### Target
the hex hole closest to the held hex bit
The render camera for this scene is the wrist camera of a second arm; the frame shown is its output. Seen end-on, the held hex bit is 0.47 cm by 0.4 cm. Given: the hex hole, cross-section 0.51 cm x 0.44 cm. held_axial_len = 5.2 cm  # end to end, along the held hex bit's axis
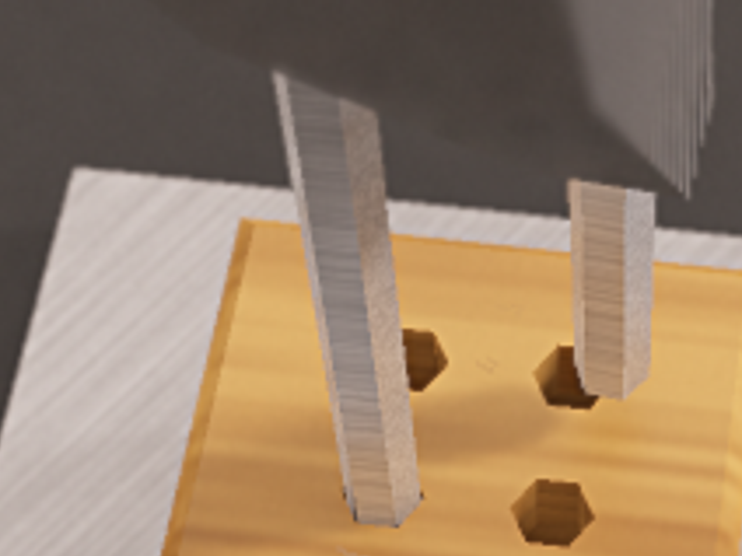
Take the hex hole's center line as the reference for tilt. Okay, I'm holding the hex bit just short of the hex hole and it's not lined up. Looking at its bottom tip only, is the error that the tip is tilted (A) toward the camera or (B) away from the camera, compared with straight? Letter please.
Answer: B
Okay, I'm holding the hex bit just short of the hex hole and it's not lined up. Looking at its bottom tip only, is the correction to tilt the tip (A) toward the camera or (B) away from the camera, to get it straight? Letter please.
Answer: A
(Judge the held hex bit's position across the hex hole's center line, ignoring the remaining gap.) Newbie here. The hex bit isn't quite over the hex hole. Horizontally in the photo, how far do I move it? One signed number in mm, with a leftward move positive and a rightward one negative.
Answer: +2.3 mm
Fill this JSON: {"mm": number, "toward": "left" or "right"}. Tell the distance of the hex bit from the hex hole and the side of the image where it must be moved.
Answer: {"mm": 2.3, "toward": "left"}
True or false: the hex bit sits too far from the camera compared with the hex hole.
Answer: False
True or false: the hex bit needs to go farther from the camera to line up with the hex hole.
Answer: True
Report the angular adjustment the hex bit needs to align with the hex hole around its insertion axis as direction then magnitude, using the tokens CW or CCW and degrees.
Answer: CCW 5.6
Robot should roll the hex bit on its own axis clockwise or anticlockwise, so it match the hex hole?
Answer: anticlockwise
